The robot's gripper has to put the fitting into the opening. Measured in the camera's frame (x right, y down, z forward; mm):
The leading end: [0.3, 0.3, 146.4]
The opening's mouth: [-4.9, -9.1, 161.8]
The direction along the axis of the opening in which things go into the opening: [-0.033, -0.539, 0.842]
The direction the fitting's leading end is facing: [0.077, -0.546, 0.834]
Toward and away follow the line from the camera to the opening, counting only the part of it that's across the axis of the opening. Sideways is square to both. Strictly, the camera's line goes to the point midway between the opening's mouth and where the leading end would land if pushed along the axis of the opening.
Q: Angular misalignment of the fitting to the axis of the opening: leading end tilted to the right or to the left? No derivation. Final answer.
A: Right

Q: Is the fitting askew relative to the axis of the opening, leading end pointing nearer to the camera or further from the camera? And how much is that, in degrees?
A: 0 degrees

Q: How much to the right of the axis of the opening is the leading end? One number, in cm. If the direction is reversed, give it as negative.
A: 0.46
